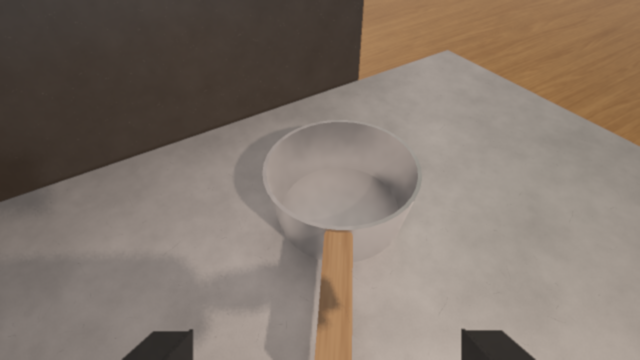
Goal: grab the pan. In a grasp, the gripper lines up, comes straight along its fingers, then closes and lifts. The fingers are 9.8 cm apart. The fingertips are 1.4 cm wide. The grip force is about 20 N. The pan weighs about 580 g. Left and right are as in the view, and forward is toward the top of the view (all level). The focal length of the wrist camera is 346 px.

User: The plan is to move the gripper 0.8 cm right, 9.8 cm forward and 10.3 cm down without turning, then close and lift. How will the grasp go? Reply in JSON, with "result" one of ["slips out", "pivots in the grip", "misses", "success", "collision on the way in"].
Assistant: {"result": "pivots in the grip"}
